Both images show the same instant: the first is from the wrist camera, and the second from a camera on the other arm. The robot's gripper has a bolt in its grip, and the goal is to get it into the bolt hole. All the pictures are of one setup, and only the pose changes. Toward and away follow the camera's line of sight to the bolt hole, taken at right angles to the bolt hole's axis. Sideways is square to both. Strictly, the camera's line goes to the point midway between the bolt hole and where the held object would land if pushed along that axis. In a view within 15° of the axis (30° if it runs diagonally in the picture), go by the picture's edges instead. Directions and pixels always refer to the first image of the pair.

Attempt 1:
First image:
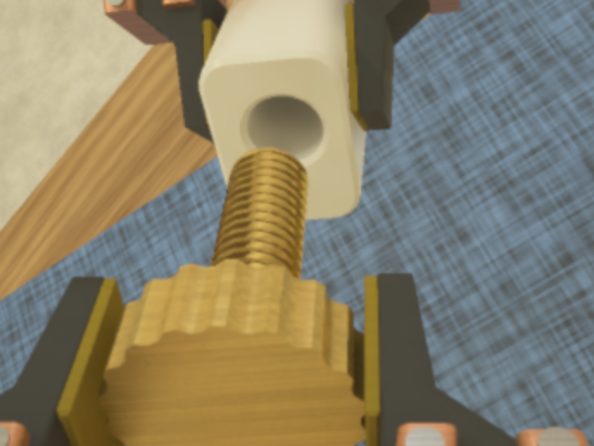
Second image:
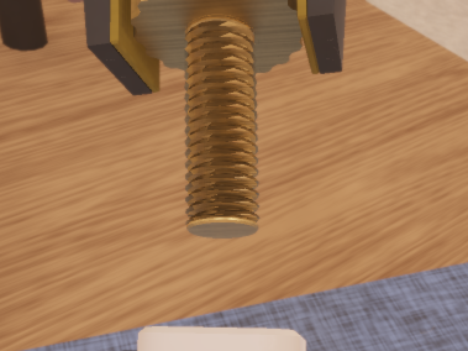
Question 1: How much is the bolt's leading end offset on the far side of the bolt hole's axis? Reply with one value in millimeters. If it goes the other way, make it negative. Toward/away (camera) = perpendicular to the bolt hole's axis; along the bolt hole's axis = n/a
-3
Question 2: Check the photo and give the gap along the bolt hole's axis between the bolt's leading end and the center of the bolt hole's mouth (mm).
21

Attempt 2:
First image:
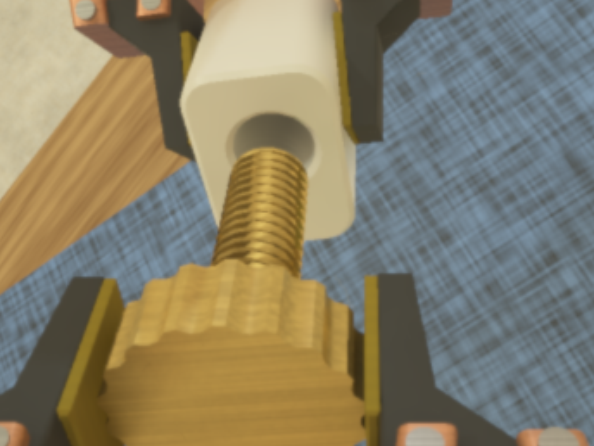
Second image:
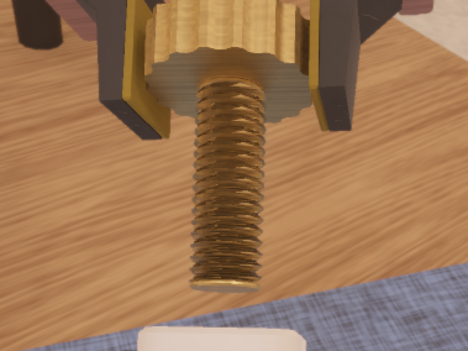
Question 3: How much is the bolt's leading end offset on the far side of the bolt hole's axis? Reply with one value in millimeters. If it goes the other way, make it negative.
0
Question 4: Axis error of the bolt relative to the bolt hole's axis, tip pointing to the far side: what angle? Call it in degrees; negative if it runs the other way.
0
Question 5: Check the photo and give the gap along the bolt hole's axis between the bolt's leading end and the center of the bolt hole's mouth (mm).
9

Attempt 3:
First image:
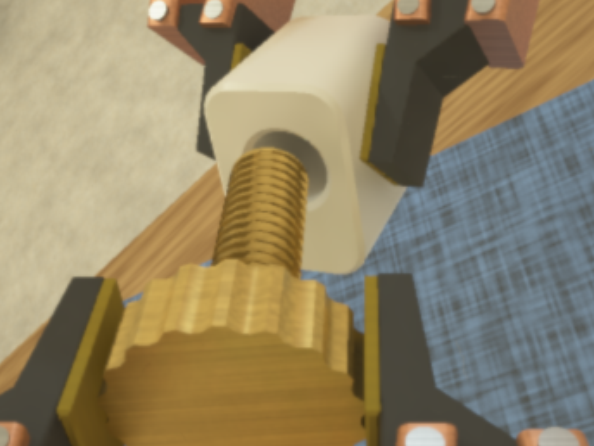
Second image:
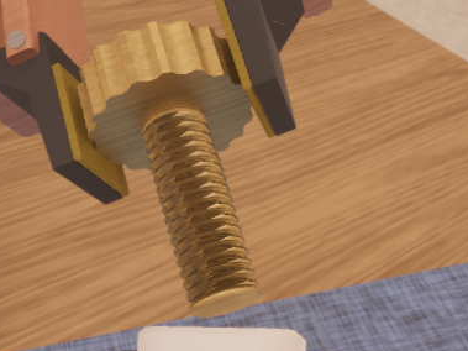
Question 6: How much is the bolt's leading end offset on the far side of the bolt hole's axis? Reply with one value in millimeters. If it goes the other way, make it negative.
-1
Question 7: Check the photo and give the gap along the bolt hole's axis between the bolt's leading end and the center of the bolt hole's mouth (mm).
6
